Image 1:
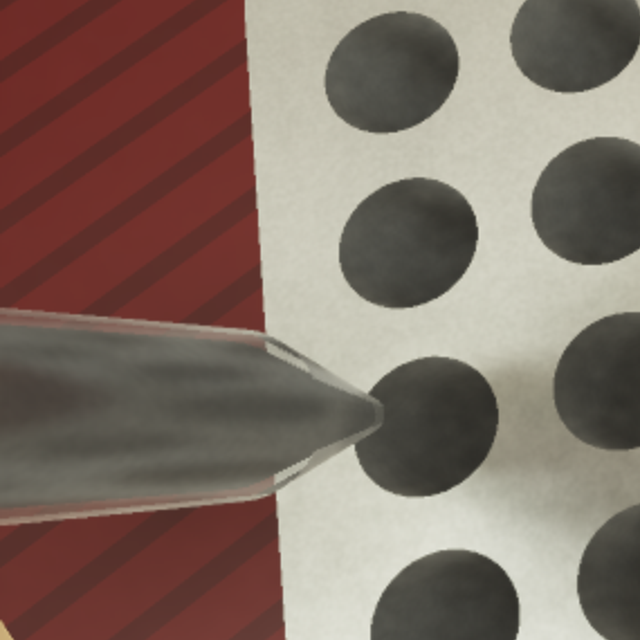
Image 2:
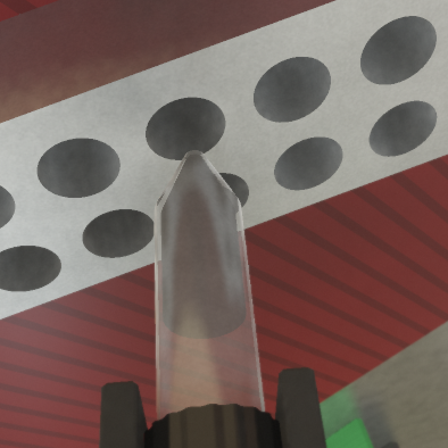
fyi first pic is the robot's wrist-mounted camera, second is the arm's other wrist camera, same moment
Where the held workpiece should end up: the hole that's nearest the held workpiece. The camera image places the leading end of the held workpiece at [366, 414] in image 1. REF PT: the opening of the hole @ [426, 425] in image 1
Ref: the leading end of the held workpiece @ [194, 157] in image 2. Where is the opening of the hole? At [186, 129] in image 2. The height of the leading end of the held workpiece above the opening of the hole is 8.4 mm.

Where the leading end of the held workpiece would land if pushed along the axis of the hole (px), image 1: [424, 427]
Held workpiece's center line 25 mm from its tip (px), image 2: [200, 256]
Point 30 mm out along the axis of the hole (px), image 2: [223, 239]
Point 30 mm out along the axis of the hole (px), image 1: [165, 366]
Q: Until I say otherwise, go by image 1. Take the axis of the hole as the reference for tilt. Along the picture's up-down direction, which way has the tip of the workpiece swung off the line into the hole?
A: Upward
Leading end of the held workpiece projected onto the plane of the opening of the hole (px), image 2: [185, 129]
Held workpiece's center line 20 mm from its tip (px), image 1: [174, 415]
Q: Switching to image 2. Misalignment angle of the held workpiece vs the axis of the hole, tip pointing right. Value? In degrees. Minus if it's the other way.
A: 10
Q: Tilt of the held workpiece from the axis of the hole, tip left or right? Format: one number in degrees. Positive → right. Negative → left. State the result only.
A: 10
